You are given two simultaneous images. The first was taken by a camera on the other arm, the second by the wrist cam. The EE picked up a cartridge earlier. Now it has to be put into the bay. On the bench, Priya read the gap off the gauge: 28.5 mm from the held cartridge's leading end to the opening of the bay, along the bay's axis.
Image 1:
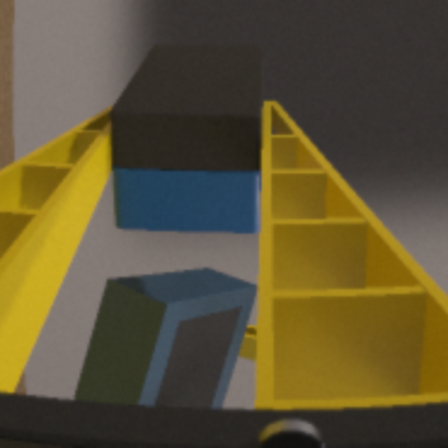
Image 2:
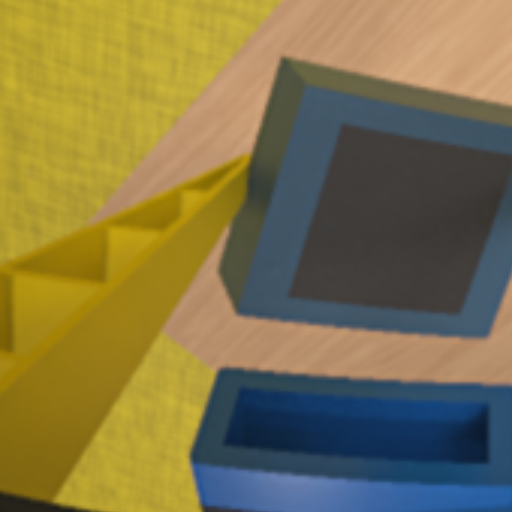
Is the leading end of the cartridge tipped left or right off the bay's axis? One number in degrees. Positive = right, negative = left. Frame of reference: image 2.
-19

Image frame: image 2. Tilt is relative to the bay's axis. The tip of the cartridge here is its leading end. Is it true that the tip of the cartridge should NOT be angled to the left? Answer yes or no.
yes

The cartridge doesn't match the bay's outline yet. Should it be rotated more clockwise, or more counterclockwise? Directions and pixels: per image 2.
It should be rotated more clockwise.

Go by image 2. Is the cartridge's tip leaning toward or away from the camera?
It's leaning toward the camera.

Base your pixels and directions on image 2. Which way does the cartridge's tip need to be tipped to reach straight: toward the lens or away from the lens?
Away from the lens, by 13°.

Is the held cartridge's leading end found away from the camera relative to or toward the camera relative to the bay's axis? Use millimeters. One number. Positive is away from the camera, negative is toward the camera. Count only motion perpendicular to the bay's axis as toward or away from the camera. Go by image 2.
3

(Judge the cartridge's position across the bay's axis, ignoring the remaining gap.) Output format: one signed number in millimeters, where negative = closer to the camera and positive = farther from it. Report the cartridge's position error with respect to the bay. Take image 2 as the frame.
3

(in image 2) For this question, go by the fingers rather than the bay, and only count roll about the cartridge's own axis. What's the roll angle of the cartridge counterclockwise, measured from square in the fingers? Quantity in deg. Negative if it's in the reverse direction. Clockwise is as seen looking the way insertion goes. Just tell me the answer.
27
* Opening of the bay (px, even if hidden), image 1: (200, 174)
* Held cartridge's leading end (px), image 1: (190, 283)
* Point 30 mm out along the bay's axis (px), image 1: (203, 288)
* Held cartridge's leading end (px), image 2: (354, 309)
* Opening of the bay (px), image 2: (358, 426)
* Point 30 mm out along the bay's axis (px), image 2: (351, 314)
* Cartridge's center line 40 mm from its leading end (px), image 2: (420, 110)
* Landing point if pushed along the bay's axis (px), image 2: (361, 416)
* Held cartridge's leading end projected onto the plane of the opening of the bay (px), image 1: (186, 174)

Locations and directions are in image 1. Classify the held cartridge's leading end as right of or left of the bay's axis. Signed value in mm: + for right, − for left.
-3
